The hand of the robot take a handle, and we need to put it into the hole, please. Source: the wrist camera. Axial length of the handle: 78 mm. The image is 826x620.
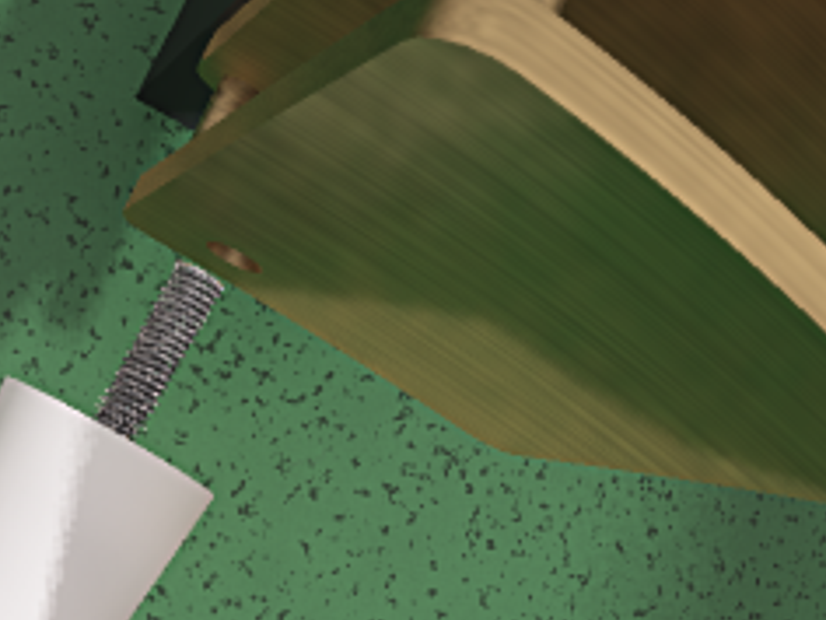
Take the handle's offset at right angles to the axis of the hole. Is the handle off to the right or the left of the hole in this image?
The left
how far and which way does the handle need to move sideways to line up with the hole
2 mm right
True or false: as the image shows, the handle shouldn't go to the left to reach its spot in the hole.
True
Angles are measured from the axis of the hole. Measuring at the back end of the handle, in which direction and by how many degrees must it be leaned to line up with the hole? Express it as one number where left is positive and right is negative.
-2°
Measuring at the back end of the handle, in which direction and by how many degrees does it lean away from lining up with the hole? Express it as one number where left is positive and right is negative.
+2°
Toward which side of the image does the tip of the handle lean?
Right
